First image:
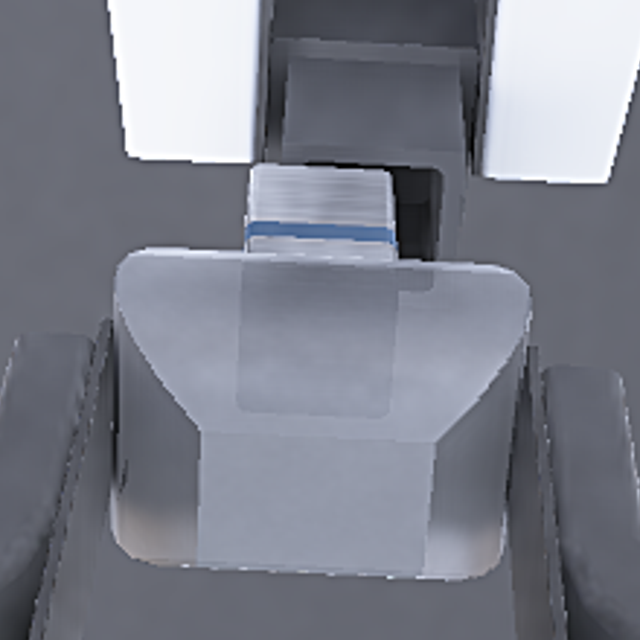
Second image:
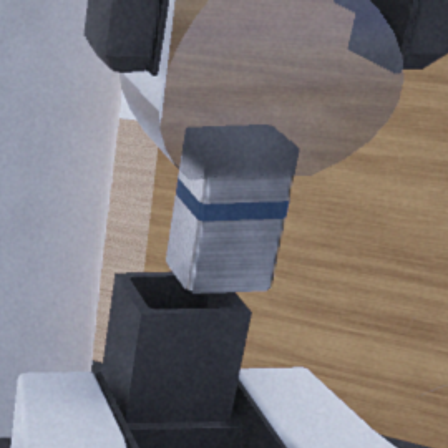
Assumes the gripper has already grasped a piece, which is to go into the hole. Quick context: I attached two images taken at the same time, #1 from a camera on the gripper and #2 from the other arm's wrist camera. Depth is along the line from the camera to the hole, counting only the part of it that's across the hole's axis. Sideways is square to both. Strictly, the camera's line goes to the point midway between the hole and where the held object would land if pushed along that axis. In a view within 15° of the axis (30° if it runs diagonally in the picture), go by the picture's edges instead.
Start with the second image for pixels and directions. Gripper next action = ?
Move the piece 3.8 mm to the left. Then push it straight in.
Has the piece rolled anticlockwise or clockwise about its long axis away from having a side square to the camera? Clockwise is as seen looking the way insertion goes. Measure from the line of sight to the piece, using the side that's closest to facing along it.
Anticlockwise
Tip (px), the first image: (318, 227)
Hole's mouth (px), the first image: (368, 227)
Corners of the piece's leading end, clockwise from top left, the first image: (253, 163), (389, 170), (380, 288), (248, 281)
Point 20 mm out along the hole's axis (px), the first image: (367, 378)
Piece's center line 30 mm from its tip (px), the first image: (314, 468)
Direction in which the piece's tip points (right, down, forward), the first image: [0.02, -0.47, 0.88]
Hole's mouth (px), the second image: (180, 291)
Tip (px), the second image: (216, 276)
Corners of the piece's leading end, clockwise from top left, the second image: (166, 262), (243, 260), (270, 290), (188, 293)
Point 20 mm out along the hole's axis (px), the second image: (208, 127)
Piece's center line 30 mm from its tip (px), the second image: (262, 13)
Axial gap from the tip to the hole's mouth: 2.4 mm
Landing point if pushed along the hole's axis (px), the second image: (213, 294)
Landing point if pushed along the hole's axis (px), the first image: (318, 211)
